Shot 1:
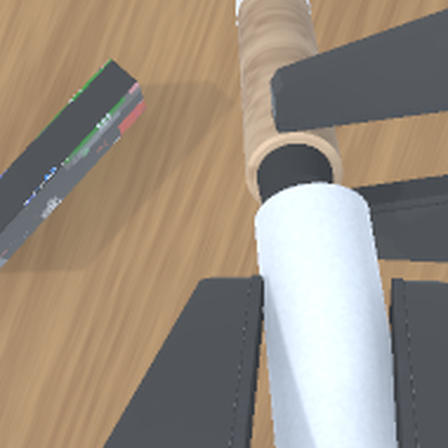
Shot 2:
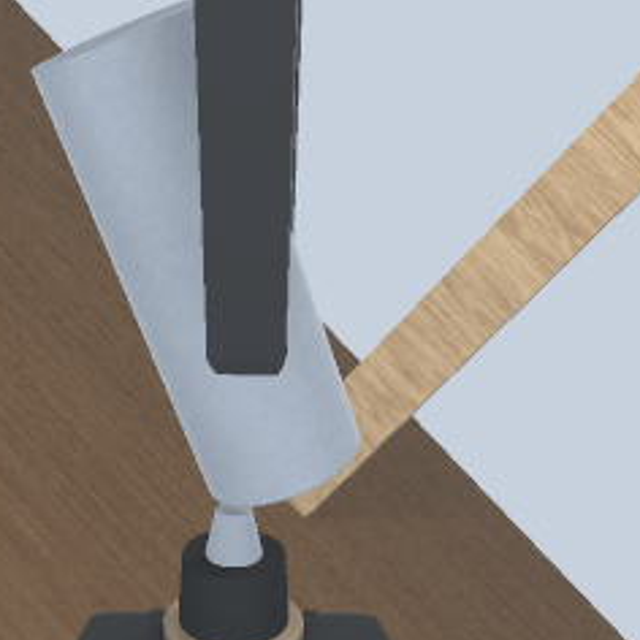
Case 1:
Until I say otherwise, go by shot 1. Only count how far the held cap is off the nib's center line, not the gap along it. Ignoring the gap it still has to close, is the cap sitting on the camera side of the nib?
Yes
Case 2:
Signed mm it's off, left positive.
-1.7 mm
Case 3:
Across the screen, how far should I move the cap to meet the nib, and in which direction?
1.7 mm to the left
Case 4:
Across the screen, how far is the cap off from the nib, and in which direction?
1.7 mm to the right
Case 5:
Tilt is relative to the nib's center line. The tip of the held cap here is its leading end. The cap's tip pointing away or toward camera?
toward
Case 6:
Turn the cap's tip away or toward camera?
away
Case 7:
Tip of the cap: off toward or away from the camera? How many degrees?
Toward, 20°
